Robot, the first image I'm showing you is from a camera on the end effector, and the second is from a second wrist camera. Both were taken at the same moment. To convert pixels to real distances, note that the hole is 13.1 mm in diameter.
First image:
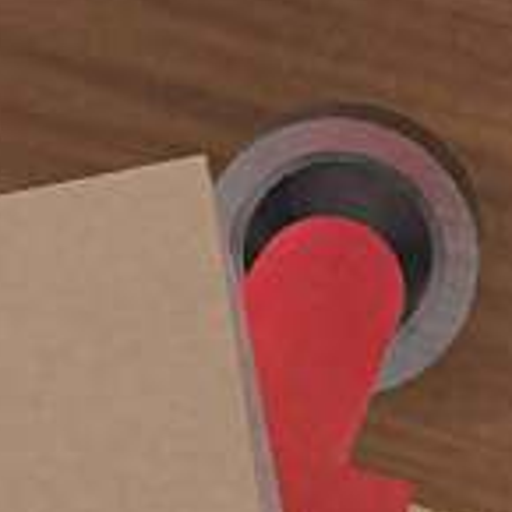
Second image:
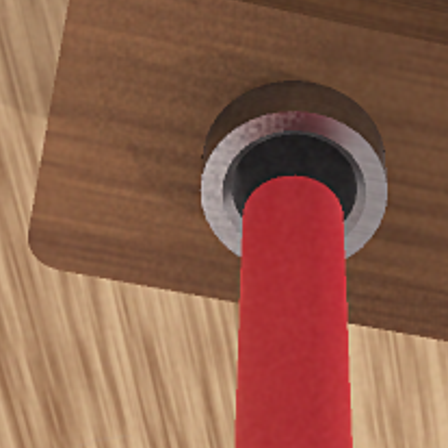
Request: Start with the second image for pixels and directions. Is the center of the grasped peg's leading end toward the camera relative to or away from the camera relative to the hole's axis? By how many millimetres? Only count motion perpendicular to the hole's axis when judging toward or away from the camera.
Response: toward, 0.9 mm
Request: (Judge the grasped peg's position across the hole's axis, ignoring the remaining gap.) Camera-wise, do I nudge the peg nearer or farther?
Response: farther
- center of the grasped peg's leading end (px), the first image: (327, 291)
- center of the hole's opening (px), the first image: (336, 258)
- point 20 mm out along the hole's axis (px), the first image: (303, 323)
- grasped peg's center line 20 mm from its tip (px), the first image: (293, 362)
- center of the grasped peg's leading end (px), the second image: (293, 219)
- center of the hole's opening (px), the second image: (294, 193)
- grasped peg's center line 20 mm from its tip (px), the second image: (293, 331)
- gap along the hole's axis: 6.5 mm
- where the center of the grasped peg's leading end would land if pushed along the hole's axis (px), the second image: (293, 186)
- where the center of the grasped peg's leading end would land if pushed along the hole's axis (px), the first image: (337, 271)
